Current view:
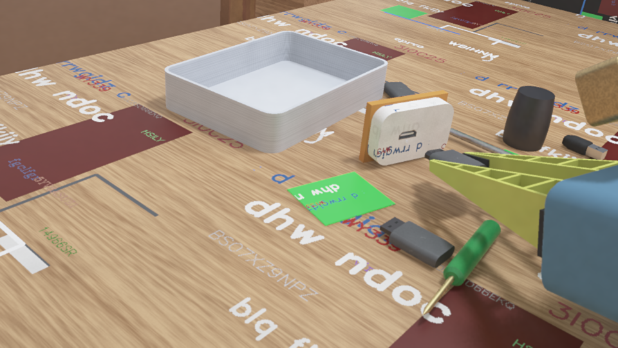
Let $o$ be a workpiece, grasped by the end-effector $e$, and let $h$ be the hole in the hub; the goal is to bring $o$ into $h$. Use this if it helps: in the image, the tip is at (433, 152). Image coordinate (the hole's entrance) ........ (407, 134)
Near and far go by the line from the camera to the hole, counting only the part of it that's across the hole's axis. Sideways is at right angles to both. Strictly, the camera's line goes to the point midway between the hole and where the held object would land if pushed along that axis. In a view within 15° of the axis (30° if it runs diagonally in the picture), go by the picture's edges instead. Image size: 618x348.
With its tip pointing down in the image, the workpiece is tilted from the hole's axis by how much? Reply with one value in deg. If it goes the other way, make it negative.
6

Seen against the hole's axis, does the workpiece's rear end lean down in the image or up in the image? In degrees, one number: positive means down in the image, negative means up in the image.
-6

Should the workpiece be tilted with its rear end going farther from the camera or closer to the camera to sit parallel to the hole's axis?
farther

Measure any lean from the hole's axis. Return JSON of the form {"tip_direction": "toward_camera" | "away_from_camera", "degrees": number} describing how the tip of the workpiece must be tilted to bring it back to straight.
{"tip_direction": "toward_camera", "degrees": 9}

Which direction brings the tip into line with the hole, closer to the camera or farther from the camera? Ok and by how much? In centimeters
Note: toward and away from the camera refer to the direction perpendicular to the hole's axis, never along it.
0.0 cm

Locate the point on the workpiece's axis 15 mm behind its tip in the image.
(447, 159)

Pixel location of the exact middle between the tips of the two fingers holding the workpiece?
(448, 161)

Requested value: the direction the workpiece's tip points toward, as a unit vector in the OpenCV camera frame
[-0.43, -0.33, 0.84]

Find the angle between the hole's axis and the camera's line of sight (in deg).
48 degrees

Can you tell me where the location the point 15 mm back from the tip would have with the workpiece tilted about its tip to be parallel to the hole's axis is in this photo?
(448, 163)

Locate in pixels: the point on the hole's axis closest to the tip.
(433, 152)

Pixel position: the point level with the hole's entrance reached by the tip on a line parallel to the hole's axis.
(407, 134)
